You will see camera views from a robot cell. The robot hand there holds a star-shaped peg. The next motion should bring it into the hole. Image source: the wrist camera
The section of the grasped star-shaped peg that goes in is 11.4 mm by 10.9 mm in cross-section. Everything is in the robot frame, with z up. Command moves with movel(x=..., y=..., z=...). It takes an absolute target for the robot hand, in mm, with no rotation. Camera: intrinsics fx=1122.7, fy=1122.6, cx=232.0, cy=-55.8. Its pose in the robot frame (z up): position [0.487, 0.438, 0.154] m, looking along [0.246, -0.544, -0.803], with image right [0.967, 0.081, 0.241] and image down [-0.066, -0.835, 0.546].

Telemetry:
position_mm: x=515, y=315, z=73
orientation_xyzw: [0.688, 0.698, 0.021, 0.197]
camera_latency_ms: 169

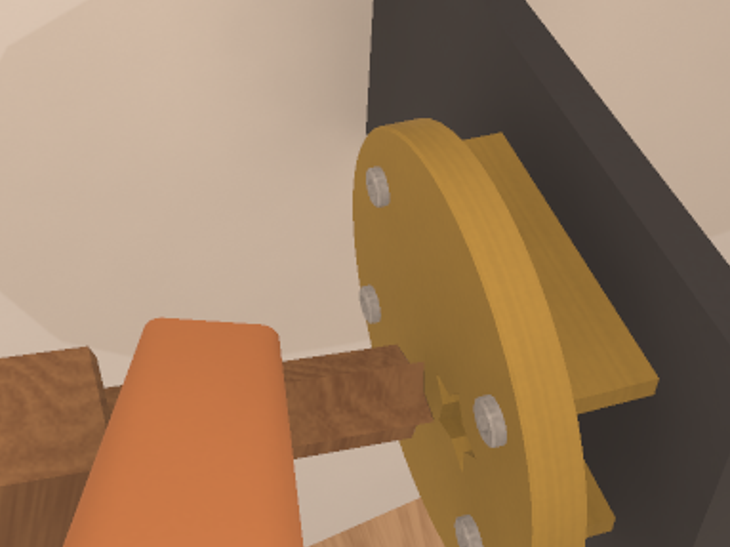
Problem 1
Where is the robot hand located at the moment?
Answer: x=515, y=315, z=73

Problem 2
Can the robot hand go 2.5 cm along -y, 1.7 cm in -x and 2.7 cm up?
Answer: movel(x=498, y=290, z=100)

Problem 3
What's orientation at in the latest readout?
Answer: [0.688, 0.698, 0.021, 0.197]
